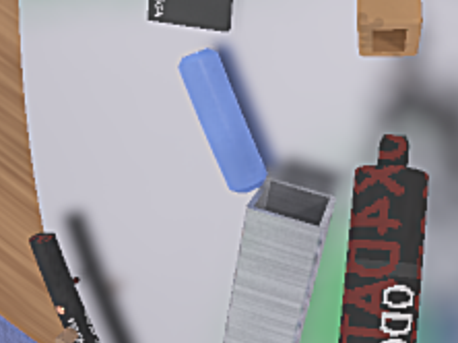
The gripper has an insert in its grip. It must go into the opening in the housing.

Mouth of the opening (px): (389, 41)
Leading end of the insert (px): (394, 140)
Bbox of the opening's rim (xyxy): [372, 29, 407, 52]
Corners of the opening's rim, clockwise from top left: (372, 29), (407, 29), (404, 51), (372, 52)
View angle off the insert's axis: 72°
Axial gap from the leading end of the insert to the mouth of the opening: 12.2 mm
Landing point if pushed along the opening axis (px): (391, 53)

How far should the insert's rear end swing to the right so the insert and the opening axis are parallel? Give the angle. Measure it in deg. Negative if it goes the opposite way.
6

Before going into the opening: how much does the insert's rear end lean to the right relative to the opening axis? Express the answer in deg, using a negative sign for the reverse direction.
-6

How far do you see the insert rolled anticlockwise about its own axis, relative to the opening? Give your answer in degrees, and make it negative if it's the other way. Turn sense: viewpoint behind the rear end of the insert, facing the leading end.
0

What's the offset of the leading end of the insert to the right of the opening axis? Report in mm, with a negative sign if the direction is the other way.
0.3

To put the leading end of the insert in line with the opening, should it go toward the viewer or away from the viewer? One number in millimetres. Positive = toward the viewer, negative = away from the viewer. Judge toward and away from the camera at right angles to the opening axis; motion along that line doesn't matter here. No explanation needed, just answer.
3.9

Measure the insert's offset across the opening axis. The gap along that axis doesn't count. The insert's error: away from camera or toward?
Away from the camera.

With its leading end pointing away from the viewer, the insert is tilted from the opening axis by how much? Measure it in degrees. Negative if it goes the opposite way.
2

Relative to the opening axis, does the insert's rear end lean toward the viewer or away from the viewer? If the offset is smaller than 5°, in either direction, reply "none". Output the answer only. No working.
none
